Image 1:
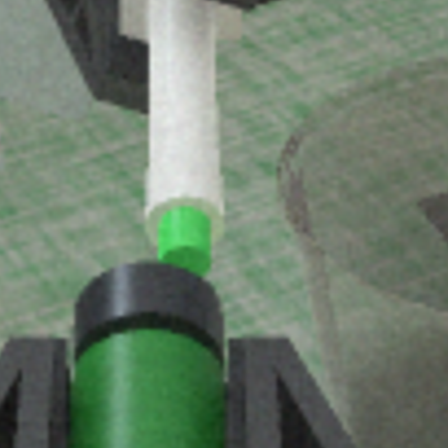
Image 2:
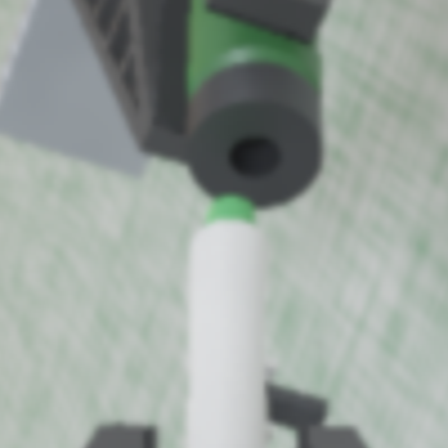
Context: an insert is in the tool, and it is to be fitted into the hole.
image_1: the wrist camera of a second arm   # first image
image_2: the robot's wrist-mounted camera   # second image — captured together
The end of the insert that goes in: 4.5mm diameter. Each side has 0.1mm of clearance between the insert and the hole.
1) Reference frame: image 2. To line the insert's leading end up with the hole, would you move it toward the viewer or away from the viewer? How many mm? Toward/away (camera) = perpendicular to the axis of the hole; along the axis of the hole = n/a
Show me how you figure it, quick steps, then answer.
Image 2: tip at [230, 216], hole at [254, 157]
Image 1: tip at [185, 264], hole at [148, 314]
Let g be the gap along the axis, d the offset away from image 2's camera, and s the offset to the right in image 2
s ≈ -2.1 mm
In image 2 it looks 5.1 mm out along the axis: 0.62 g + 0.78 d + 0.01 s = 5.1
In image 1 it looks 4.3 mm out along the axis: 0.72 g - 0.26 d - 0.64 s = 4.3
Solving: g = 5.0 mm, d = 2.6 mm
Final answer: toward, 2.6 mm
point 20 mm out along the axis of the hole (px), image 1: [149, 156]
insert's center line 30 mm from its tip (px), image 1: [182, 44]
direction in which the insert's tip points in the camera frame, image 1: [-0.05, 0.76, -0.64]
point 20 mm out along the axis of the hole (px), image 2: [254, 311]
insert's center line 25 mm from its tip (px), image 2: [227, 421]
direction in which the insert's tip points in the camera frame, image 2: [0.05, -0.77, 0.64]
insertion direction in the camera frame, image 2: [0.05, -0.77, 0.64]
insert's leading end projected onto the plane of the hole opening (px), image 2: [231, 179]
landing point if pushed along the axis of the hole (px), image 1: [186, 306]
